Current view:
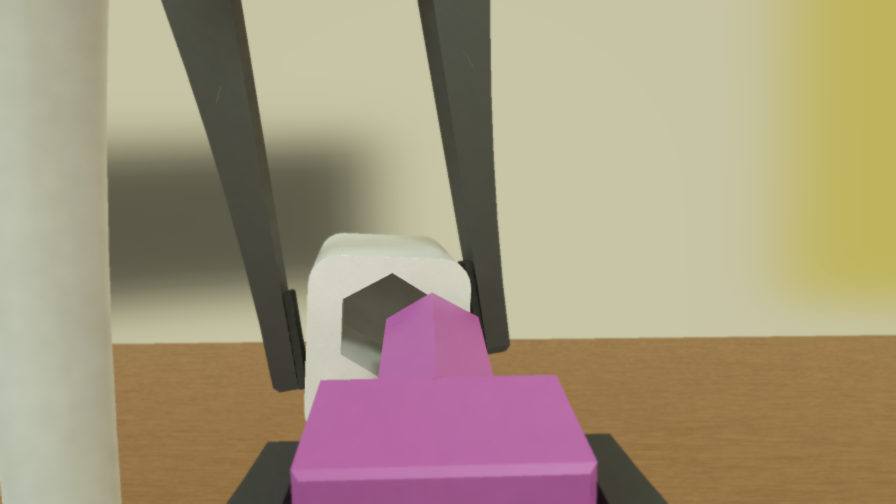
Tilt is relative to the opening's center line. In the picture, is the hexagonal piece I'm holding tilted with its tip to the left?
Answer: No
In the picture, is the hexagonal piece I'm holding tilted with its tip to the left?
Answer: No
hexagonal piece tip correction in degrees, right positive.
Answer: -4
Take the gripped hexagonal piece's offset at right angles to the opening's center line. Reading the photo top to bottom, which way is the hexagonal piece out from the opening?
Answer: Toward the bottom
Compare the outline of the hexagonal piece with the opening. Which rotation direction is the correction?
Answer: Clockwise
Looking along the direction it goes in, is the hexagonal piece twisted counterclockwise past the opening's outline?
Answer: Yes.
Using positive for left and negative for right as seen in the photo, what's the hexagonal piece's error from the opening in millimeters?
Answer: -10.3 mm
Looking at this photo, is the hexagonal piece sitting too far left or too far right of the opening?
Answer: It's sitting too far right.
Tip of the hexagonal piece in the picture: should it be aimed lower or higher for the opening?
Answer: lower
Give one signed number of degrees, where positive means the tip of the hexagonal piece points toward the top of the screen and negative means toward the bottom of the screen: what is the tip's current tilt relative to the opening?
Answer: 5
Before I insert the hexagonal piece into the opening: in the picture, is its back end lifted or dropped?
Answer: Dropped
